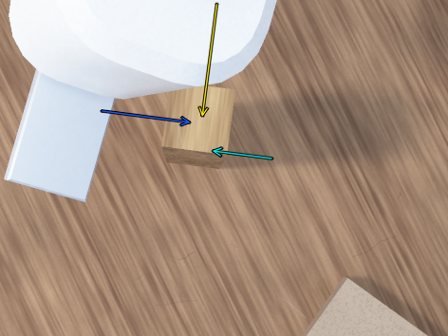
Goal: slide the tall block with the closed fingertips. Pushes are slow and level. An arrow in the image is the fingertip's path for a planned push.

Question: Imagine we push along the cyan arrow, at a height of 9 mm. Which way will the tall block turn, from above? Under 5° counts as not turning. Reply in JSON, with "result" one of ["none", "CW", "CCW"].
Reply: {"result": "CW"}

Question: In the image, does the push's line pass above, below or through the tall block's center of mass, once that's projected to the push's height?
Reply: Below it

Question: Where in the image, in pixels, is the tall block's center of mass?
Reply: (197, 129)

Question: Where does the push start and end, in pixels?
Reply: From (272, 158) to (213, 151)
